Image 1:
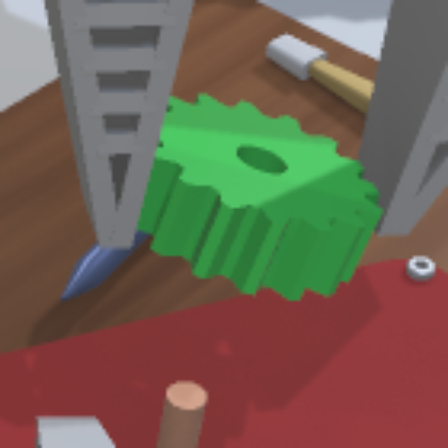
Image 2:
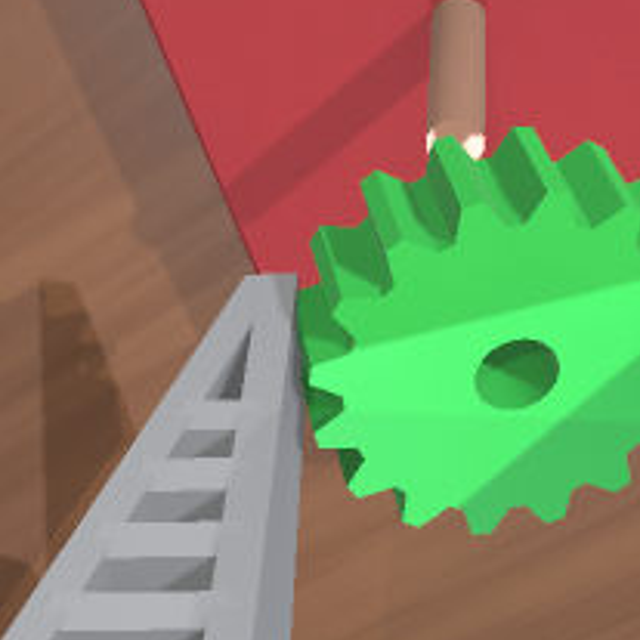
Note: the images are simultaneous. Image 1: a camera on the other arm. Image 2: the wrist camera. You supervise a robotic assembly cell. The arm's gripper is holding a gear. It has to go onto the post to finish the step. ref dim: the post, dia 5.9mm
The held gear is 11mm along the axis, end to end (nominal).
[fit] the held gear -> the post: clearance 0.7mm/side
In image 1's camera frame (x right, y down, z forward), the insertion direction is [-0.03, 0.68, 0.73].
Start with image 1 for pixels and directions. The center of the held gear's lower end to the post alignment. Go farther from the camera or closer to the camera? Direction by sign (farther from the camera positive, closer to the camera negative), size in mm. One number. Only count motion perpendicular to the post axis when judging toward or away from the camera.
-4.1
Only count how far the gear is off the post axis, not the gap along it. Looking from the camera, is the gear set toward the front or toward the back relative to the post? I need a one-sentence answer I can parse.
It is set toward the back.
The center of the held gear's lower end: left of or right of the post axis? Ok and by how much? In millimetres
right, 1.8 mm
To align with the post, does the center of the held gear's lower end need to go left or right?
left
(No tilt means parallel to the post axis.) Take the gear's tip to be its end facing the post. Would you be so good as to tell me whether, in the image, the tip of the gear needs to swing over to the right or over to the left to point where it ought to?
It needs to swing 11° over to the right.
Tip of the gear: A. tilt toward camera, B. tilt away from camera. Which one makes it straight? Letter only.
B
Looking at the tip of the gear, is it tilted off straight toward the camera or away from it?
Toward
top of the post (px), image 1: [186, 395]
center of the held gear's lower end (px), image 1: [232, 227]
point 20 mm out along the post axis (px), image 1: [207, 289]
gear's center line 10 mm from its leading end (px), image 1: [259, 164]
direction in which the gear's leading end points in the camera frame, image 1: [-0.25, 0.76, 0.60]
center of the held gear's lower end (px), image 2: [485, 303]
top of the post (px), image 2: [455, 143]
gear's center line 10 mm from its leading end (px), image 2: [515, 370]
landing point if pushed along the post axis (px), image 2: [486, 117]
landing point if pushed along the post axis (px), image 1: [202, 379]
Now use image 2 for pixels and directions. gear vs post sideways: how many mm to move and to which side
3.1 mm, left
